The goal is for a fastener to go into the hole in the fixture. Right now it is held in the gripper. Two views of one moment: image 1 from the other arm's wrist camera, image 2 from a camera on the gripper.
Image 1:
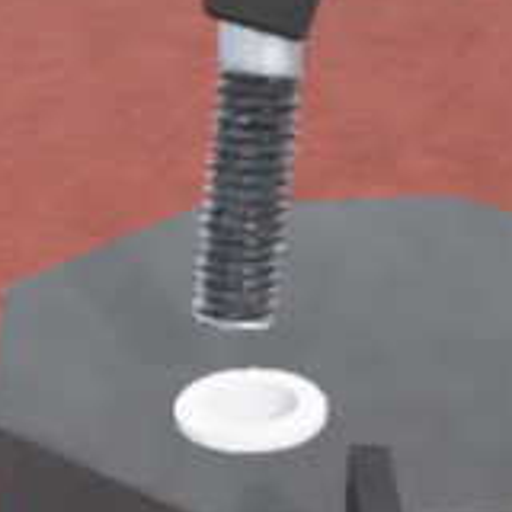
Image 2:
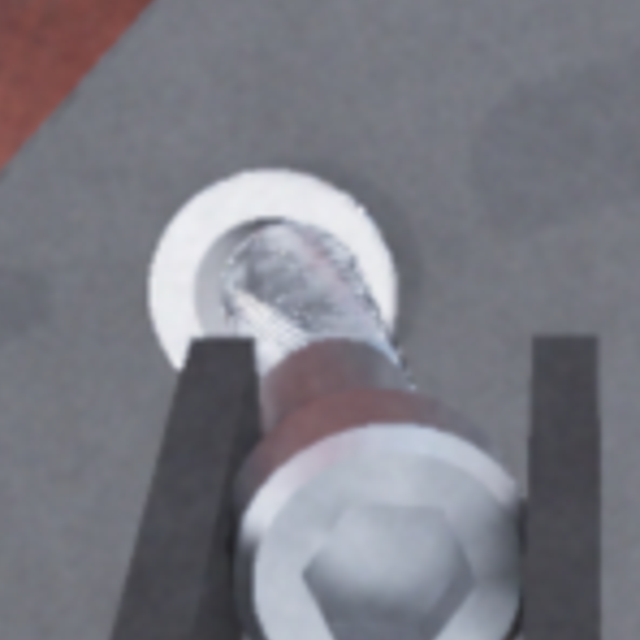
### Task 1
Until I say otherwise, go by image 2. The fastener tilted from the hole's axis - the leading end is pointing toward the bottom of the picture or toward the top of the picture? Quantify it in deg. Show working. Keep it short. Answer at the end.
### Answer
Leading end at (292, 290)
50 mm back along its center line: (379, 547)
If it were straight, that would be at (181, 426)
The difference has a component of 126.2 px toward the bottom of the picture
At about 19.27 px/mm, that's 126.2 / 19.27 = 6.5 mm
Its rear end leans asin(6.5 / 50) = 7° that way, so its leading end points toward the top of the picture
=> Up, 7°
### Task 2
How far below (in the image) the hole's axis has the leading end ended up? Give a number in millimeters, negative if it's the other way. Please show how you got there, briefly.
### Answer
Leading end at (292, 290), hole at (272, 295)
Gap along the axis ≈ 9.2 mm
Pushed straight in, it lands at (307, 272)
Its miss has a component of 23.8 px toward the top of the picture
Scale that way ≈ 14.11 px/mm
Offset = 23.8 / 14.11 = 1.7 mm
=> -1.7
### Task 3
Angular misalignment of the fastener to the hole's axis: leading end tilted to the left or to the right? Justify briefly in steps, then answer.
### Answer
Leading end at (292, 290)
50 mm back along its center line: (379, 547)
If it were straight, that would be at (181, 426)
The difference has a component of 192.2 px to the right
At about 19.66 px/mm, that's 192.2 / 19.66 = 9.8 mm
Its rear end leans asin(9.8 / 50) = 11° that way, so its leading end points to the left
=> Left
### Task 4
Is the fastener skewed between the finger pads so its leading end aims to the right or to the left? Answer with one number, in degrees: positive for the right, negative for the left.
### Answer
-11
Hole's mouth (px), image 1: (250, 401)
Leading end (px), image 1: (233, 320)
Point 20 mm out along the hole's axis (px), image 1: (247, 238)
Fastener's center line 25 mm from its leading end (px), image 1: (257, 95)
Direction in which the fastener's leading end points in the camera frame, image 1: [-0.09, 0.93, 0.35]
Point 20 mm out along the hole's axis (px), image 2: (234, 339)
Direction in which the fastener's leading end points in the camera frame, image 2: [-0.18, -0.33, 0.92]
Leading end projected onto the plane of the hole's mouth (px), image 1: (235, 392)
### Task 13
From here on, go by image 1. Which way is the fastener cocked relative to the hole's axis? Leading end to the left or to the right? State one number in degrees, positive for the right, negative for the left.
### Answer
-7
